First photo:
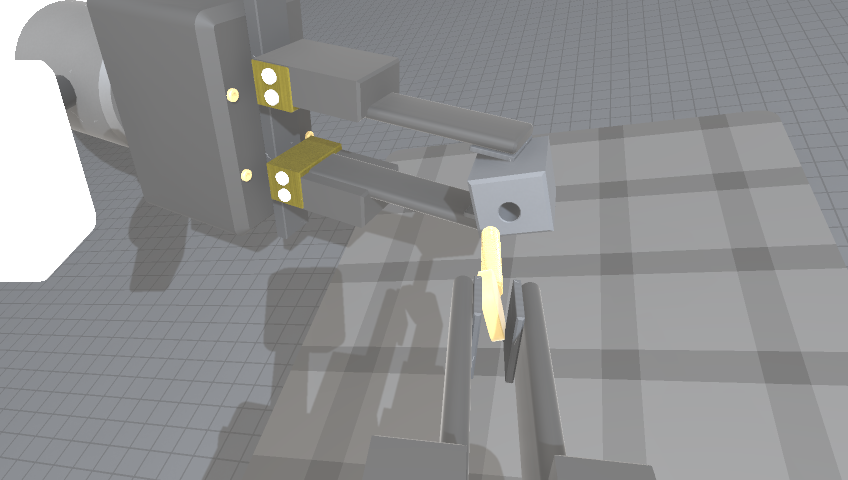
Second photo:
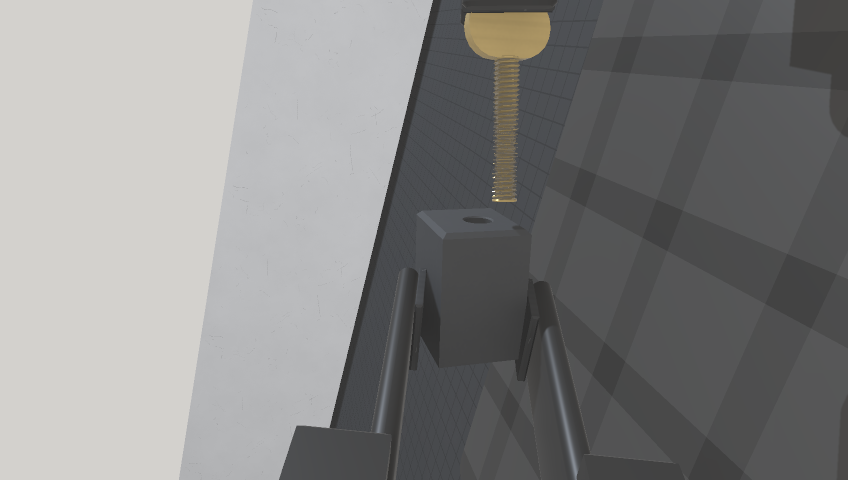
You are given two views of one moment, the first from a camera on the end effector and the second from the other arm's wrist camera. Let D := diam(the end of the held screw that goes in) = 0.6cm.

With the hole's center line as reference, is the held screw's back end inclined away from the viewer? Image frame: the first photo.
No

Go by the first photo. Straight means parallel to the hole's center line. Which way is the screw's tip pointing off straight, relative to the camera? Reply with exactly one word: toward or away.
away

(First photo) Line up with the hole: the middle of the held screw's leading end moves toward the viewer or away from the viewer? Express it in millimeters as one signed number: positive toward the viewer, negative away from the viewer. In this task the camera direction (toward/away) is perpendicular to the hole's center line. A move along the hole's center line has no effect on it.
+6

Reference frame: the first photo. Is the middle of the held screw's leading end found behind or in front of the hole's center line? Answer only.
Behind

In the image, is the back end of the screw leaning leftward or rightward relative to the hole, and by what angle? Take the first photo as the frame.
Rightward, 7°

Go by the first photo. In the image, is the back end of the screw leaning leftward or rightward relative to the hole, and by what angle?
Rightward, 7°

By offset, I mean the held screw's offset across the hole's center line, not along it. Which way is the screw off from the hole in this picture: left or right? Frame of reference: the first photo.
left
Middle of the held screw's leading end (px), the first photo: (490, 233)
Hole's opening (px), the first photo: (509, 212)
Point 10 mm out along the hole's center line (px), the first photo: (506, 227)
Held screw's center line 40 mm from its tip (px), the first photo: (492, 308)
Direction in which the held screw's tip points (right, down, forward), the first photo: [0.08, -0.49, 0.87]
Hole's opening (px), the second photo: (478, 219)
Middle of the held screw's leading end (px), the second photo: (504, 201)
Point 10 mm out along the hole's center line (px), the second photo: (480, 179)
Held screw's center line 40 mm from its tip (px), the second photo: (507, 21)
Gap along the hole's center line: 6 mm
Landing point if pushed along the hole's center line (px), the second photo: (502, 225)
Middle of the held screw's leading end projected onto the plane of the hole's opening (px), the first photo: (492, 225)
